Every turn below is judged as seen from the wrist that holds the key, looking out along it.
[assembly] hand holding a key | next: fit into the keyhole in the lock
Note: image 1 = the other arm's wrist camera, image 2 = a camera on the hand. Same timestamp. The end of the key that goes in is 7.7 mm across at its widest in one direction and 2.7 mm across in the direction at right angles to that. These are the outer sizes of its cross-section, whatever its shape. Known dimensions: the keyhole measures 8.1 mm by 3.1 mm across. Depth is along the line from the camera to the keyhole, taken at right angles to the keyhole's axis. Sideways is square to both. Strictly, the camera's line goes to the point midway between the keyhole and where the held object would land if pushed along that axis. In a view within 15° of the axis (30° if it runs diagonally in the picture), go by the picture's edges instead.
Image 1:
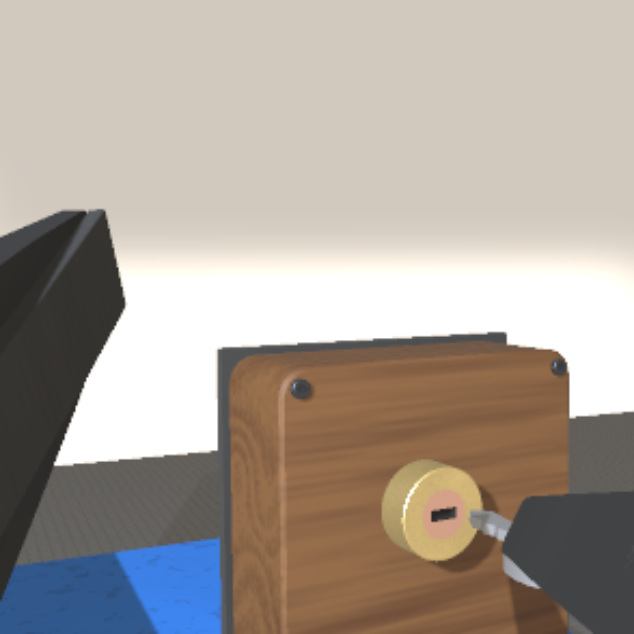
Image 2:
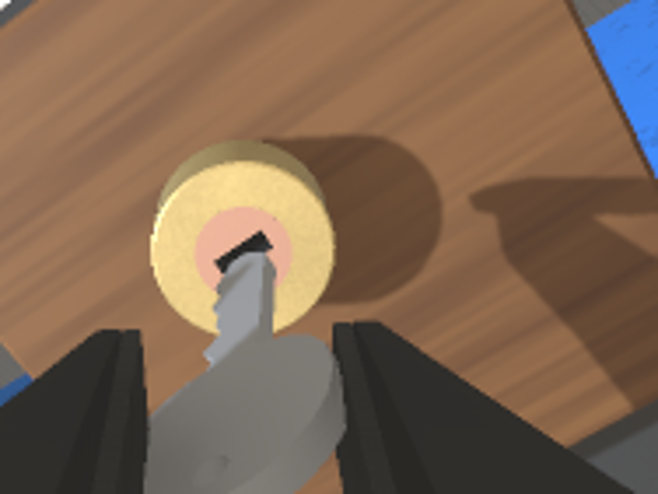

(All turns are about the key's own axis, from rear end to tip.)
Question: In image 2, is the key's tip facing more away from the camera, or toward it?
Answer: Away
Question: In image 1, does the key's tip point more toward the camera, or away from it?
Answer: Away
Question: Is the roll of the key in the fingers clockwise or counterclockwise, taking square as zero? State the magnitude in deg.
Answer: Counterclockwise, 31 degrees
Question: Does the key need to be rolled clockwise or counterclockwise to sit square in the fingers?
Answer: Clockwise
